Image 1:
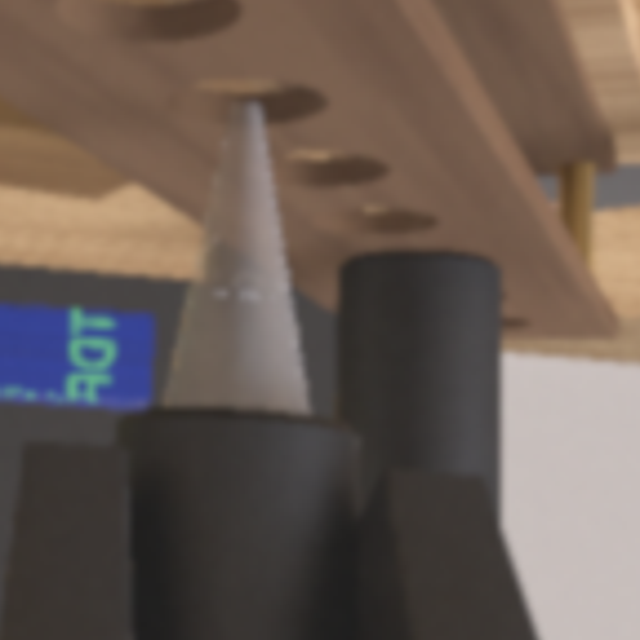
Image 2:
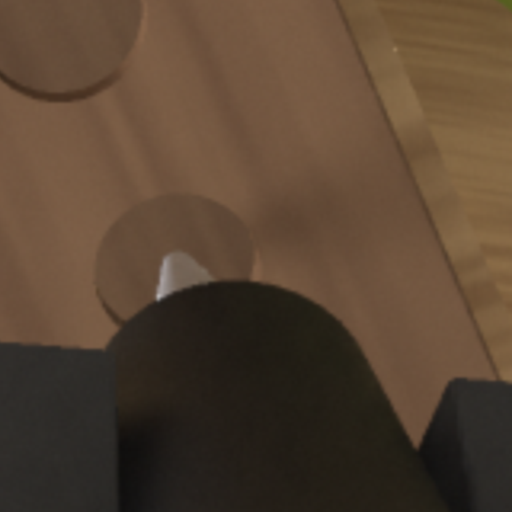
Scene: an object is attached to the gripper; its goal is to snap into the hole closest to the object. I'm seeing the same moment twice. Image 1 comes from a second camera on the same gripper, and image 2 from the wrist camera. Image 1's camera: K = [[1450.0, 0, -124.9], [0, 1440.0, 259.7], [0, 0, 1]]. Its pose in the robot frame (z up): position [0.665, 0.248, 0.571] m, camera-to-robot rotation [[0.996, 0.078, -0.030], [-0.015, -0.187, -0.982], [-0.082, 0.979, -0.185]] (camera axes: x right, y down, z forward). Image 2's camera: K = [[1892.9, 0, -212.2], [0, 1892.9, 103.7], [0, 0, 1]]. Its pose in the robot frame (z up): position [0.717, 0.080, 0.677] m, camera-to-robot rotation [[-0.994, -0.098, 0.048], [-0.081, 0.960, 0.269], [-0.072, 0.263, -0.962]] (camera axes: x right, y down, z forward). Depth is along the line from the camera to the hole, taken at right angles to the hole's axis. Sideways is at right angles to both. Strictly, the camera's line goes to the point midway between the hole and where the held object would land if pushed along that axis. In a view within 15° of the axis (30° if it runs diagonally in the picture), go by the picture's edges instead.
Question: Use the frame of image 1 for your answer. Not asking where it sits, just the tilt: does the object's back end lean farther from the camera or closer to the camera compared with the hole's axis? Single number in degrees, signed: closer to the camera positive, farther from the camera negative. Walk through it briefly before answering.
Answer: If it were straight, the object would be seen about 73° from end-on
It's seen about 72° from end-on
Its back end leans 73 - 72 = 1° closer to the camera, so its tip points farther from the camera
So: 1
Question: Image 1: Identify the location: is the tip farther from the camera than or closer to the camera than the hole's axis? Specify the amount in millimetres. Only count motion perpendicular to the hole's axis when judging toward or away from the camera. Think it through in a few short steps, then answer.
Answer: Image 1: tip at [245, 107], hole at [246, 103]
Image 2: tip at [177, 265], hole at [177, 271]
Let g be the gap along the axis, d the offset away from image 1's camera, and s the offset to the right in image 1
s ≈ -0.1 mm
In image 1 it looks 0.3 mm out along the axis: 0.95 g + 0.3 d = 0.3
In image 2 it looks -0.5 mm out along the axis: 0.37 g - 0.9 d - 0.22 s = -0.5
Solving: g = 0.1 mm, d = 0.6 mm
So: 0.6 mm farther
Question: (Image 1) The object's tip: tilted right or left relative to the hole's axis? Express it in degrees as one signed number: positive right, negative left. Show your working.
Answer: Tip at [245, 107]
30 mm back along its center line: [233, 460]
If it were straight, that would be at [232, 460]
The difference has a component of 1.5 px right
At about 12.78 px/mm, that's 1.5 / 12.78 = 0.1 mm
Its back end leans asin(0.1 / 30) = 0° that way
So: 0
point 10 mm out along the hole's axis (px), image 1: [242, 217]
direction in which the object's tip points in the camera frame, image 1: [0.08, -0.98, 0.20]
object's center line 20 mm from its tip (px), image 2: [213, 367]
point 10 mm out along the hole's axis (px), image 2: [193, 318]
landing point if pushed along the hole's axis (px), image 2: [177, 264]
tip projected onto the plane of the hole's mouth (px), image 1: [245, 105]
